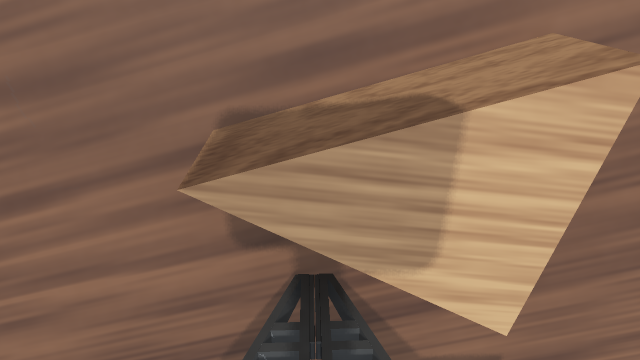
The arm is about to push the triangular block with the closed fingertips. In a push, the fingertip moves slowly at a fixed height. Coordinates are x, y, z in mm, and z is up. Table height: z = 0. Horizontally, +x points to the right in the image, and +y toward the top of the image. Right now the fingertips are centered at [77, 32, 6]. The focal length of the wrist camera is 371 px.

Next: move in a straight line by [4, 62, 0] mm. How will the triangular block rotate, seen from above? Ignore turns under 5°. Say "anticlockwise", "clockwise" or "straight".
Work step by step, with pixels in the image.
The push goes from [314, 281] to [330, 59].
In the image, it goes mostly up.
The center of mass is at [424, 178]. Projected to the push's height, it's at [415, 162].
The push's line passes left of the center of mass.
Pushing up, left of the center of mass, turns it clockwise.
Answer: clockwise

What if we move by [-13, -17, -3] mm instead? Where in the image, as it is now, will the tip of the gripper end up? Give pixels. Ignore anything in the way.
[273, 314]
